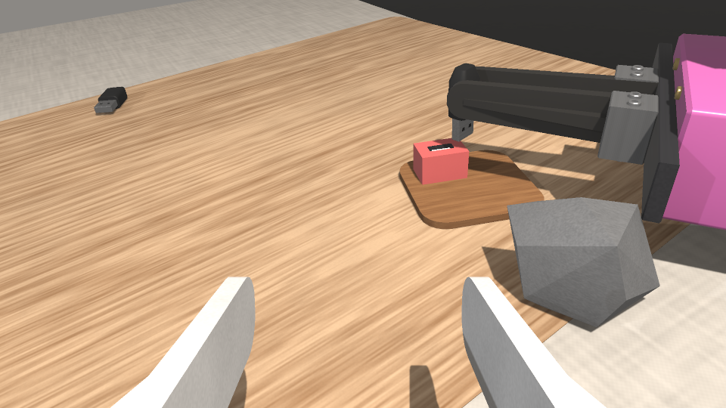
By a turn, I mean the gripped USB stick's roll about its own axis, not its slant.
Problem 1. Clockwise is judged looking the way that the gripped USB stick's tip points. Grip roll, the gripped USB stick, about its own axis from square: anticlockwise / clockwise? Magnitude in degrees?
clockwise, 20 deg

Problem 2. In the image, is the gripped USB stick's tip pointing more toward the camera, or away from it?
away

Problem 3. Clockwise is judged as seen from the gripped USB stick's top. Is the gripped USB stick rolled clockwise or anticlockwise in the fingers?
clockwise

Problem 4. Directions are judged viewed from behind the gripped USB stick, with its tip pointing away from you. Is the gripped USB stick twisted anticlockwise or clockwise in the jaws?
clockwise

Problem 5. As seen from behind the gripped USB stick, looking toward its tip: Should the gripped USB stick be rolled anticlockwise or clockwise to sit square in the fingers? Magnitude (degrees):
anticlockwise, 20 deg
